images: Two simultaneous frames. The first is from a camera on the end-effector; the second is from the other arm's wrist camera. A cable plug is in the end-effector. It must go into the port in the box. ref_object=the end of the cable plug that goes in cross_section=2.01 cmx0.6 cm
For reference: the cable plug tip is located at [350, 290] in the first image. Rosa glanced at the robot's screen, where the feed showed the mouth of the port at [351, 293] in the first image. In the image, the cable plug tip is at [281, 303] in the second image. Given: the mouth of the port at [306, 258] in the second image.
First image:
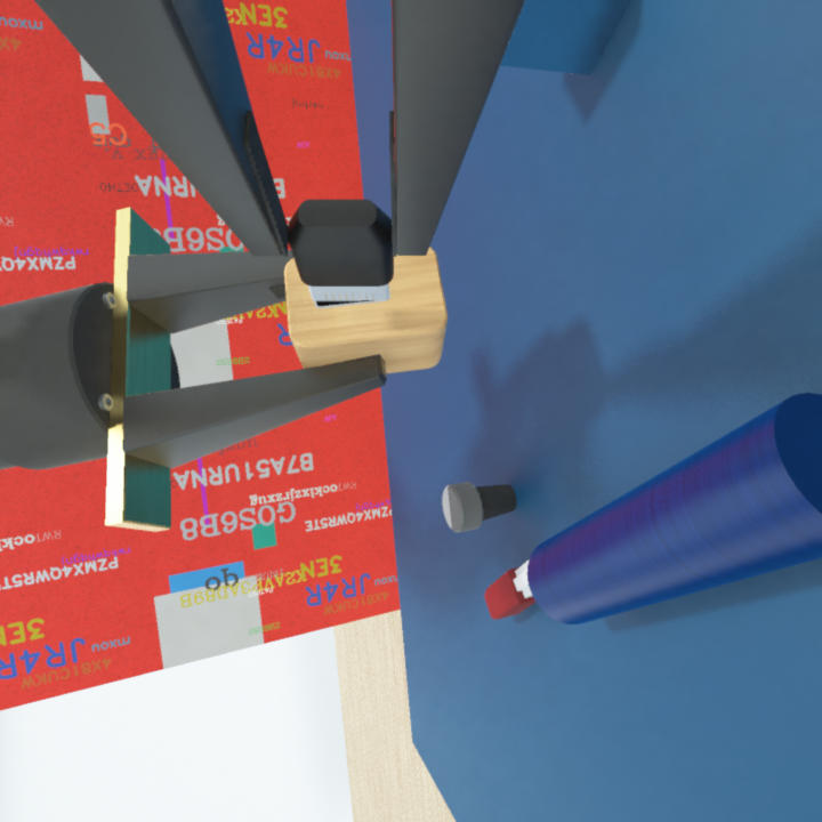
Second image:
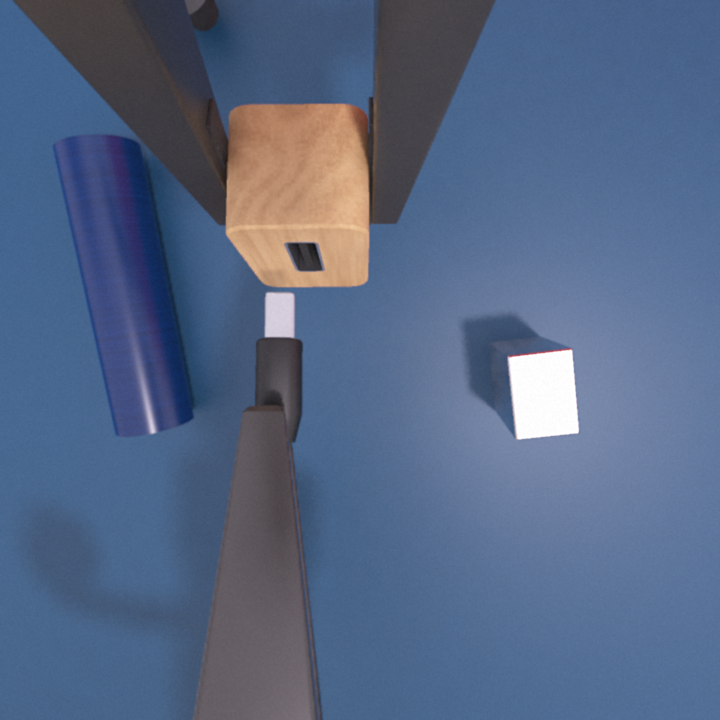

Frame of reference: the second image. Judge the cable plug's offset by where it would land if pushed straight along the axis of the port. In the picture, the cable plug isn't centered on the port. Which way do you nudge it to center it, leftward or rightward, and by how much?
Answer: Rightward, 6 mm

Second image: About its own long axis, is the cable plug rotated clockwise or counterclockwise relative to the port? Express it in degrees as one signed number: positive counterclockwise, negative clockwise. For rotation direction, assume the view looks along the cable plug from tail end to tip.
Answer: -7

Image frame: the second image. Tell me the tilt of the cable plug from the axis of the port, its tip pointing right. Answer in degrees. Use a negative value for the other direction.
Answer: 0

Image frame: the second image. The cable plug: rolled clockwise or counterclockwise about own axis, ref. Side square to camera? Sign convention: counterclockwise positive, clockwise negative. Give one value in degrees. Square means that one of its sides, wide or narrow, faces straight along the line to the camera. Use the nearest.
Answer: +2

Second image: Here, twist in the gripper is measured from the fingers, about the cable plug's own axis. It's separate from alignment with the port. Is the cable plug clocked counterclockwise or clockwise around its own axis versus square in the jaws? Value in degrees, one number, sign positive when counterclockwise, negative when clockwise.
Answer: 0

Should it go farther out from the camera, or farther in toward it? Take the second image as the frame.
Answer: Farther in toward the camera, 1 mm.

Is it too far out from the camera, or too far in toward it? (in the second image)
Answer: Too far out from the camera, 1 mm.

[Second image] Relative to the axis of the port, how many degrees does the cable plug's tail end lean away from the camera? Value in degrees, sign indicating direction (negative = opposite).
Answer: 0
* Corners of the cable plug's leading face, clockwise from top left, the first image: [312, 281], [389, 280], [389, 300], [311, 301]
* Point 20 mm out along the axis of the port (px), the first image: [345, 252]
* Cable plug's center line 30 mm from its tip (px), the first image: [338, 218]
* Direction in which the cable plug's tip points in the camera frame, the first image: [-0.02, 0.32, 0.95]
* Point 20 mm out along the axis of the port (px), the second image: [305, 341]
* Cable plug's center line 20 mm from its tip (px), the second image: [280, 389]
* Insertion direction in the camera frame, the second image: [-0.01, -0.99, 0.13]
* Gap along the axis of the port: 0.011 m
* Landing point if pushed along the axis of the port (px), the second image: [282, 258]
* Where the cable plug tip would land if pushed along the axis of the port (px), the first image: [354, 310]
